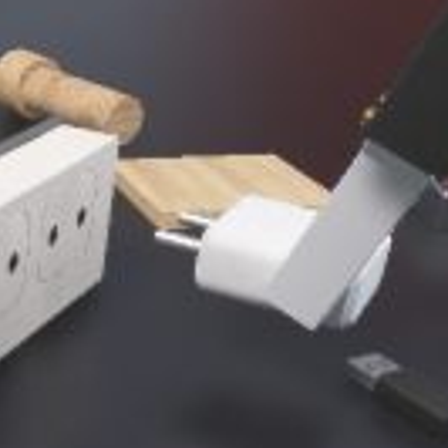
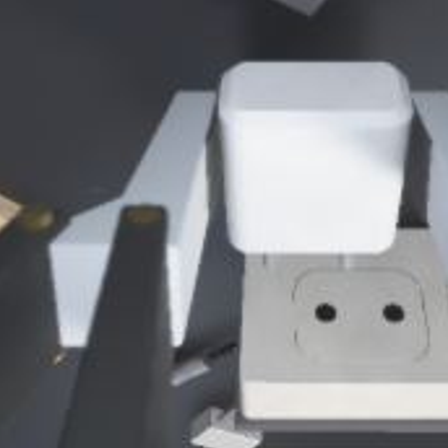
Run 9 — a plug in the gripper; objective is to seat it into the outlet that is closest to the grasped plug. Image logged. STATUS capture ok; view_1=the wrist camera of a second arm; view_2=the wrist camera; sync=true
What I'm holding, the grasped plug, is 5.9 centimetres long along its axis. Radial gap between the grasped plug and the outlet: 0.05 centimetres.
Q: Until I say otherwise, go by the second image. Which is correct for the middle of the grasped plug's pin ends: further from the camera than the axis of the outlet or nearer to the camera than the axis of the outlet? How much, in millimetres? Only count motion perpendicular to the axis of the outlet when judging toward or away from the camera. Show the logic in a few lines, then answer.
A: The second image: leading end at [309, 263], outlet at [359, 313]
The first image: leading end at [168, 225], outlet at [67, 226]
Let g be the gap along the axis, d the offset away from the second image's camera, and s the offset to the right in the second image
s ≈ -14.4 mm
In the second image it looks 9.8 mm out along the axis: 0.53 g + 0.84 d + 0.05 s = 9.8
In the first image it looks 29.0 mm out along the axis: 0.93 g + 0.11 d - 0.36 s = 29.0
Solving: g = 26.1 mm, d = -3.9 mm
Final answer: Nearer, 3.9 mm

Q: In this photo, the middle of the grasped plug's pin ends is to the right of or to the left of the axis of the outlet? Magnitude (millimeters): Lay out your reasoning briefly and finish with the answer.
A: Leading end at [309, 263], outlet at [359, 313]
Gap along the axis ≈ 26.2 mm
Pushed straight in, it lands at [306, 319]
Its miss has a component of 52.2 px to the left
Scale that way ≈ 3.62 px/mm
Offset = 52.2 / 3.62 = 14.4 mm
Final answer: Left, 14.4 mm
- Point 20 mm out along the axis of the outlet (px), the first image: [128, 242]
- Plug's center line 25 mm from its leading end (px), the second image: [311, 197]
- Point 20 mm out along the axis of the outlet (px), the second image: [365, 270]
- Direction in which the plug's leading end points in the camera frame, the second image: [0.00, 0.78, 0.63]
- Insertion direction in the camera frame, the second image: [-0.01, 0.76, 0.65]
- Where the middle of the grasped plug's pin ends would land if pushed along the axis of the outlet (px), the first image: [89, 206]

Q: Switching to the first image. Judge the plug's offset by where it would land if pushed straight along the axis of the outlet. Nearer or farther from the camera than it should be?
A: farther

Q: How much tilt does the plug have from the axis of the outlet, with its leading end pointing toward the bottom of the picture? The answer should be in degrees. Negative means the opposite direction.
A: -1
